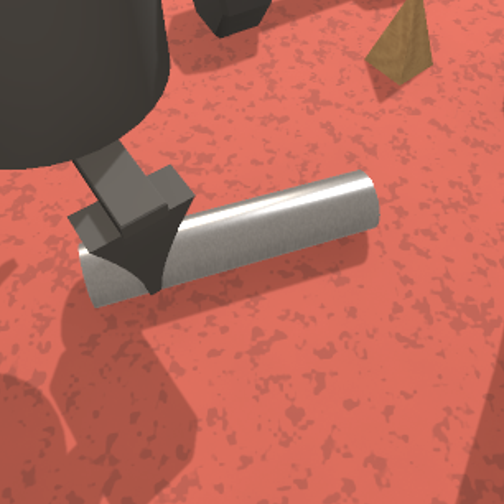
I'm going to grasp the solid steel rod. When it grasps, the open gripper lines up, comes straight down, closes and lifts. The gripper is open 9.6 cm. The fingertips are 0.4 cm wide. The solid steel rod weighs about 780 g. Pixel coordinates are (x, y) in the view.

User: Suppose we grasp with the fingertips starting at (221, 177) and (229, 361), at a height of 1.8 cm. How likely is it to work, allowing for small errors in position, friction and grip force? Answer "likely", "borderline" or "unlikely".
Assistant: borderline
